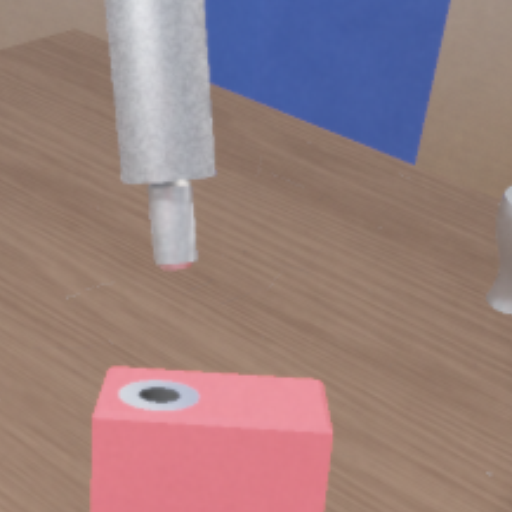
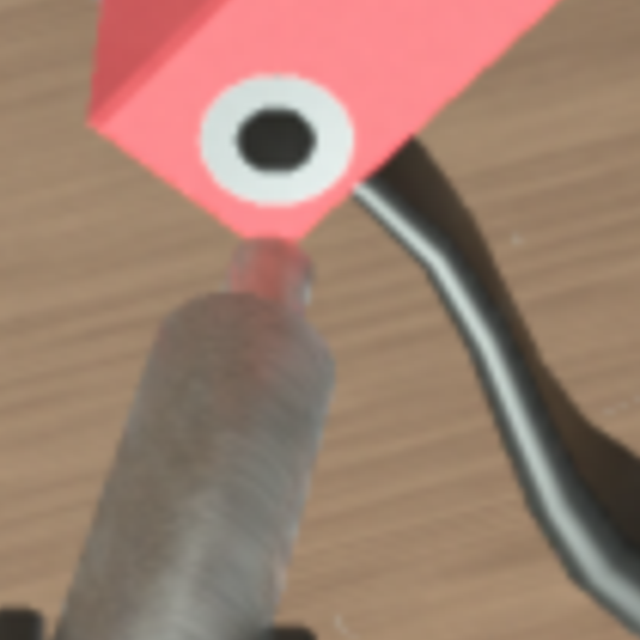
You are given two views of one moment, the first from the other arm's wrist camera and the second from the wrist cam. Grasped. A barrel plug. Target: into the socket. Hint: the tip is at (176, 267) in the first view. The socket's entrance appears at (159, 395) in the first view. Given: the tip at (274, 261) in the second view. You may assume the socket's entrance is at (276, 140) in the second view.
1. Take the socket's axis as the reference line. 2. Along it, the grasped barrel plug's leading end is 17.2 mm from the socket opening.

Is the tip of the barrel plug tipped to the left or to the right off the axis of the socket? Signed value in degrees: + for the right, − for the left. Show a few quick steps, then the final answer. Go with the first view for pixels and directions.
Tip at (176, 267)
30 mm back along its center line: (155, 13)
If it were straight, that would be at (187, 12)
The difference has a component of 32.6 px to the left
At about 8.56 px/mm, that's 32.6 / 8.56 = 3.8 mm
Its rear end leans asin(3.8 / 30) = 7° that way, so its tip points to the right
Answer: 7

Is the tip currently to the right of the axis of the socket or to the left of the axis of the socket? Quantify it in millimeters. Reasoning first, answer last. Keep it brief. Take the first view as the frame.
Tip at (176, 267), socket at (159, 395)
Gap along the axis ≈ 17.2 mm
Pushed straight in, it lands at (170, 392)
Its miss has a component of 10.8 px to the right
Scale that way ≈ 7.46 px/mm
Offset = 10.8 / 7.46 = 1.4 mm
Answer: Right, 1.4 mm

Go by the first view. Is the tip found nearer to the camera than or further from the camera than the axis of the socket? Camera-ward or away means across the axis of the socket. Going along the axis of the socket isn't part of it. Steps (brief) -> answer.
The first view: tip at (176, 267), socket at (159, 395)
The second view: tip at (274, 261), socket at (276, 140)
Let g be the gap along the axis, d the offset away from the first view's camera, and s the offset to the right in the first view
s ≈ 1.5 mm
In the first view it looks 16.4 mm out along the axis: 0.93 g + 0.37 d = 16.4
In the second view it looks 0.0 mm across the axis (right is positive): -0.79 d + 0.61 s = 0.0
Solving: g = 17.2 mm, d = 1.2 mm
Answer: Further

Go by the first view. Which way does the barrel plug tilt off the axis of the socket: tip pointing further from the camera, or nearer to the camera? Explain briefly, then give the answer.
If it were straight, the barrel plug would be seen about 75° from end-on
It's seen about 82° from end-on
Its rear end leans 82 - 75 = 7° further from the camera, so its tip points nearer to the camera
Answer: Nearer

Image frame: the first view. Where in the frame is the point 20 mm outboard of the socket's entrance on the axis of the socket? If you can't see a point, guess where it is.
(165, 247)

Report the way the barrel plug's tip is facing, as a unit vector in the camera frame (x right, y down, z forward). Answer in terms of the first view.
[0.08, 0.94, 0.33]

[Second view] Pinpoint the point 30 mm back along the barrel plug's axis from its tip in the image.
(181, 572)

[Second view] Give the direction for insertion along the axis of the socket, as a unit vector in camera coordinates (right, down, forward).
[0.04, -0.63, 0.77]

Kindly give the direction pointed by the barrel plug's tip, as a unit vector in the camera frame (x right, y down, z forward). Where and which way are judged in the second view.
[0.21, -0.64, 0.74]

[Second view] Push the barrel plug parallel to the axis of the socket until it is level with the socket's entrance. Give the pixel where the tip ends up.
(277, 118)

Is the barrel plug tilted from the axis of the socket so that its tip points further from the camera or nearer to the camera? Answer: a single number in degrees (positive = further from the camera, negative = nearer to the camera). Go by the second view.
-2

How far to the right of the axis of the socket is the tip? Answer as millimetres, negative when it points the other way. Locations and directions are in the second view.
0.0
